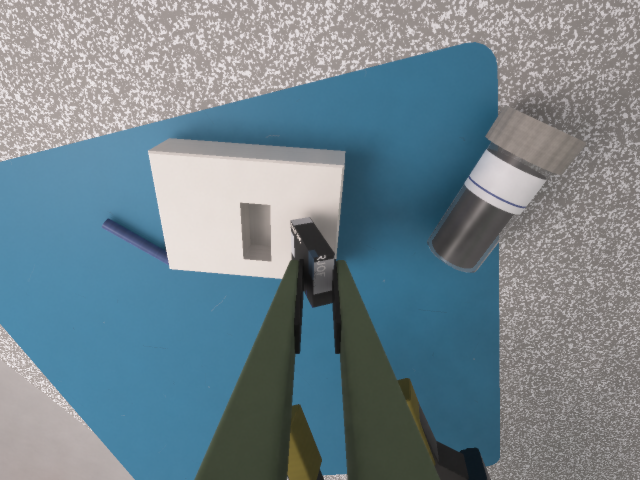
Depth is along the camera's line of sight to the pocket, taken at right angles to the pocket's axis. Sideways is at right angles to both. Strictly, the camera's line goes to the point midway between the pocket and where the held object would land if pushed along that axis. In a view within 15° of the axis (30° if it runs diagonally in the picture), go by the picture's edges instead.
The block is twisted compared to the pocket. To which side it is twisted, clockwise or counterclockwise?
Counterclockwise

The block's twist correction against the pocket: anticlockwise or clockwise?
The twist correction is clockwise.

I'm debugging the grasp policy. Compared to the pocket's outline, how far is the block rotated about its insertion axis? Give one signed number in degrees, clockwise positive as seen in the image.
-2°

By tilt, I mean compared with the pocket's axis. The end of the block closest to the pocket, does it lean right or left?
It leans left.

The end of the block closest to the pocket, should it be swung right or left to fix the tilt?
It should be swung right.

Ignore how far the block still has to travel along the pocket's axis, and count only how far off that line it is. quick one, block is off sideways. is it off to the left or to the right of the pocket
to the right
